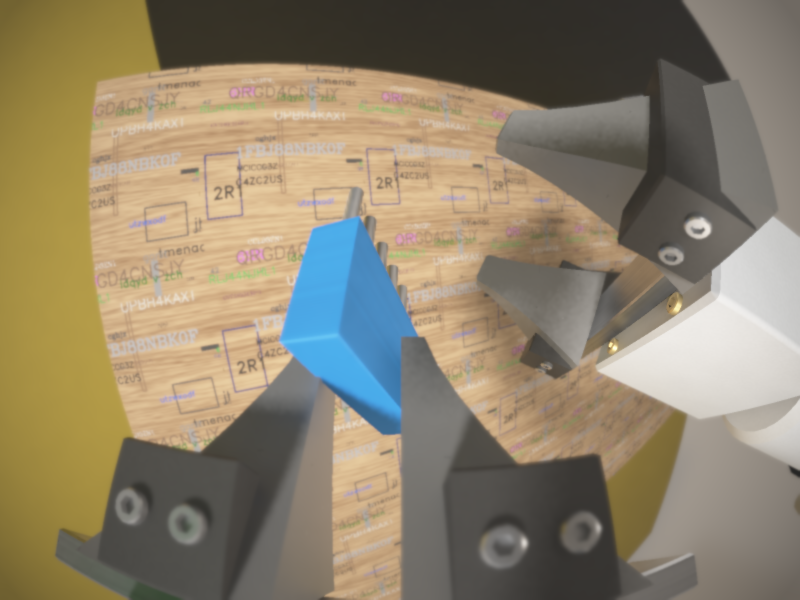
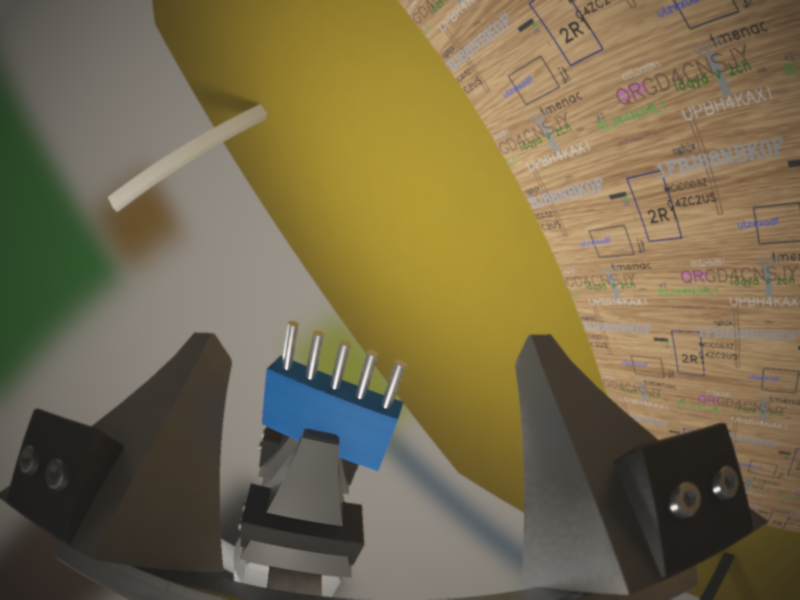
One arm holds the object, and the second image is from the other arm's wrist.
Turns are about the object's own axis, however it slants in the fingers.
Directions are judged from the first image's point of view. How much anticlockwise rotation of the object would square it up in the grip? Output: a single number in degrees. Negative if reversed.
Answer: -17

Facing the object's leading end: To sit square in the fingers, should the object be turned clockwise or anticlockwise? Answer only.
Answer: anticlockwise
